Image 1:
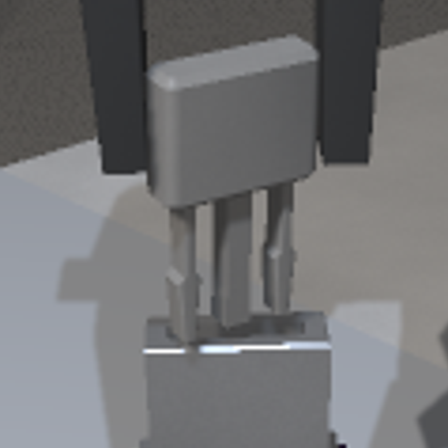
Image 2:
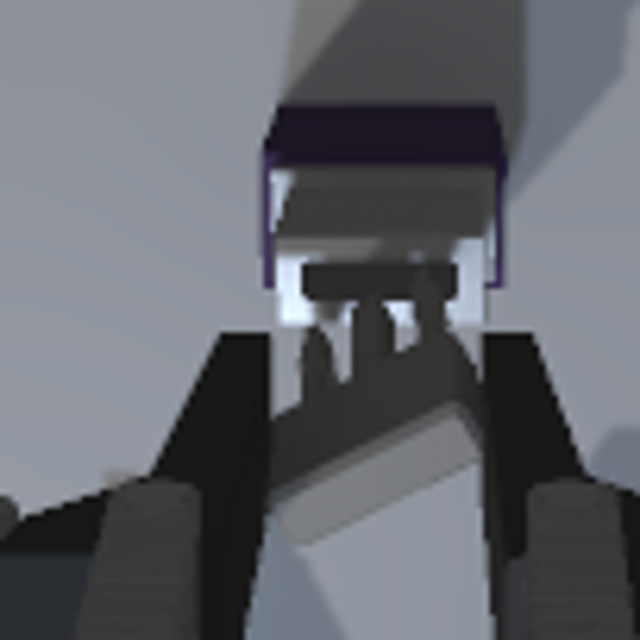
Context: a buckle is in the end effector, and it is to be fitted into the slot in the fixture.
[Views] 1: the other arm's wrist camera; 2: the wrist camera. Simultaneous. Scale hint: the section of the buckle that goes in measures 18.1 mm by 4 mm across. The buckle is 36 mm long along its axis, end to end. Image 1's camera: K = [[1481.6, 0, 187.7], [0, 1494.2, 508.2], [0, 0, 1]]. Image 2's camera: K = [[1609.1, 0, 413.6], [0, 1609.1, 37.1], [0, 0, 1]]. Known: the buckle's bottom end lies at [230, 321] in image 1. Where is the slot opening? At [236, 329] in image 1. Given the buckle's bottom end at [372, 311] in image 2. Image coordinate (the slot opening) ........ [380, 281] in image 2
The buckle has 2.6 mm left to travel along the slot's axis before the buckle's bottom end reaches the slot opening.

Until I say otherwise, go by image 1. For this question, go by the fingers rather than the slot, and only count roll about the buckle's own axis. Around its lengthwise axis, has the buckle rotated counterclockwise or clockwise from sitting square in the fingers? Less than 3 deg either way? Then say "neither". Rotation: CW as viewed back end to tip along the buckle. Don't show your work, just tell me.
Counterclockwise
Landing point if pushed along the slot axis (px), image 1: [231, 338]
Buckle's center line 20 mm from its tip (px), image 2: [374, 396]
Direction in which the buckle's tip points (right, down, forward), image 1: [0.00, 0.80, 0.61]
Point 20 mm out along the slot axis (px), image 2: [376, 344]

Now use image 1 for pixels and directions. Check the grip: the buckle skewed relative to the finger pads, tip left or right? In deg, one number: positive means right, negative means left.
-2
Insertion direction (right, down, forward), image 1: [0.04, 0.85, 0.52]

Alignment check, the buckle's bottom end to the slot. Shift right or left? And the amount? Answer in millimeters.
0.7 mm right
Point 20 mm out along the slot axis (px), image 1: [232, 189]

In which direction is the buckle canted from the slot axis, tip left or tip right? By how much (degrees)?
2 deg left

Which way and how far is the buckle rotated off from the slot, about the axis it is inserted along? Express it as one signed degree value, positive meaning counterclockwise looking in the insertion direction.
+28°

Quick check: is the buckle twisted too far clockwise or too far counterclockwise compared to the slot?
counterclockwise
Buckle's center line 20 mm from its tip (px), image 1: [232, 183]
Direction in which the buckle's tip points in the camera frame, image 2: [-0.04, -0.29, 0.96]
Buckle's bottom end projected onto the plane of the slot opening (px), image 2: [373, 303]

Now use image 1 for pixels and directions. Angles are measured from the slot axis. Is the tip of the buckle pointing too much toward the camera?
No

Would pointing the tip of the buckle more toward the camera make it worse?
No

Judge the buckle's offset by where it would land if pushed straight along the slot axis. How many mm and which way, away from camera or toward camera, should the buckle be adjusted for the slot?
2.8 mm away from the camera.

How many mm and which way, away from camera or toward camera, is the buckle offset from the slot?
2.8 mm toward the camera.
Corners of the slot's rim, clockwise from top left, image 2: [300, 261], [459, 261], [459, 300], [300, 300]

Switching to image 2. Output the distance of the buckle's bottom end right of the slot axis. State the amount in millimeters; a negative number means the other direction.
-0.6
